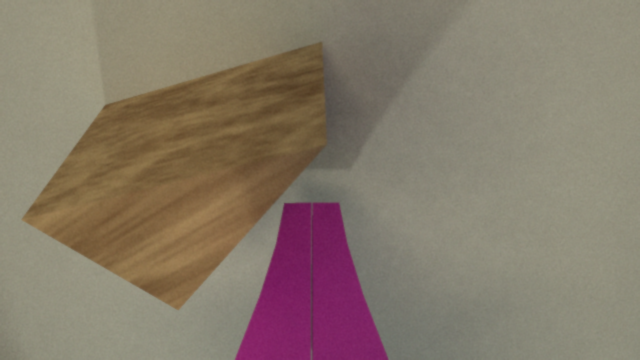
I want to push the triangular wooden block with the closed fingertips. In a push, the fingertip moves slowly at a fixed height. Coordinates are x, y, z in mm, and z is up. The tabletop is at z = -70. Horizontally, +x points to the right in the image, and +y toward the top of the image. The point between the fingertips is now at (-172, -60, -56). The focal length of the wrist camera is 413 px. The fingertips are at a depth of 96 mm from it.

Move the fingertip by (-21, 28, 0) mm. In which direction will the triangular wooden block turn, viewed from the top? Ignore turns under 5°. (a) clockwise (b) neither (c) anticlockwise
c

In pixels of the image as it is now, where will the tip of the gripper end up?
(198, 127)

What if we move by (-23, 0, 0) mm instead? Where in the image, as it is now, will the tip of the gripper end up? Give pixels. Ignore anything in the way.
(210, 227)
